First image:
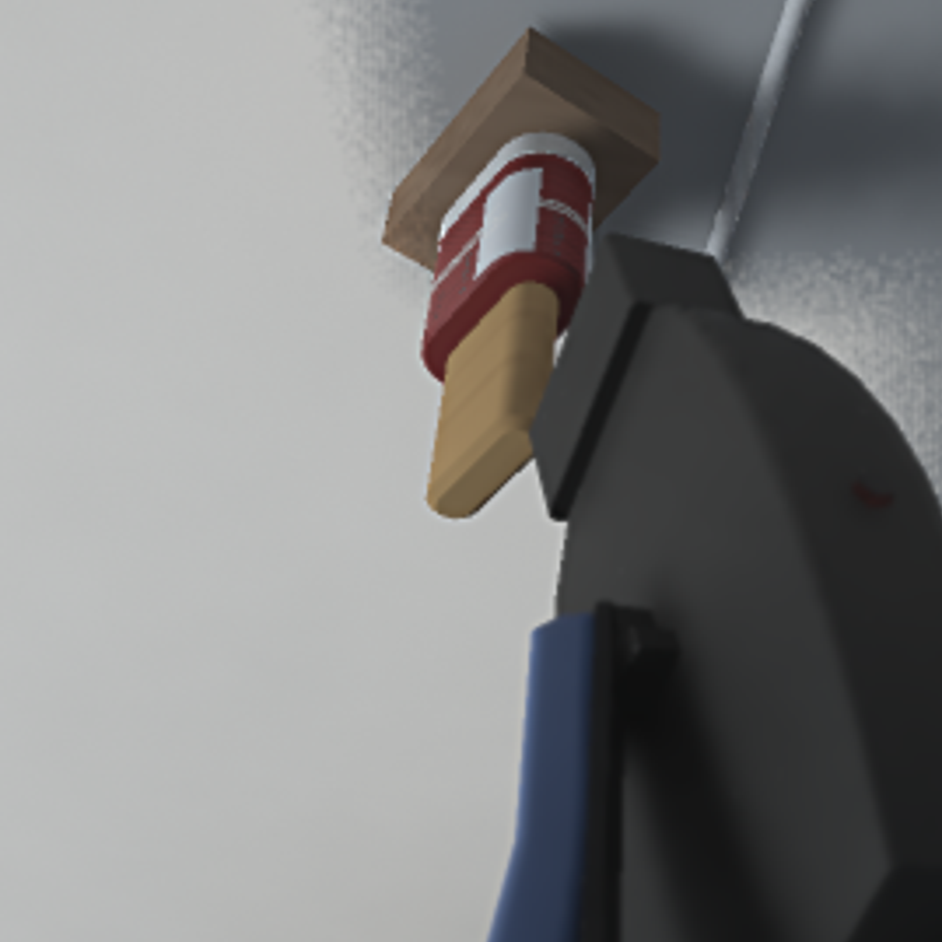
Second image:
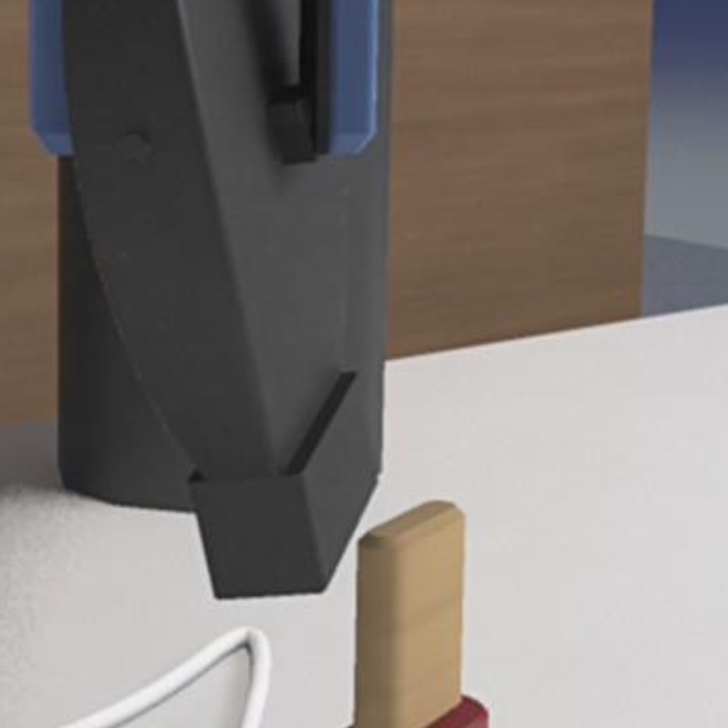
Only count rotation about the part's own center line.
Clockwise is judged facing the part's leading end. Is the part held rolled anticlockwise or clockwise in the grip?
anticlockwise

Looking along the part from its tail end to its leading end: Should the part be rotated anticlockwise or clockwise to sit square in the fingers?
anticlockwise

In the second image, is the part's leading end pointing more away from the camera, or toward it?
away
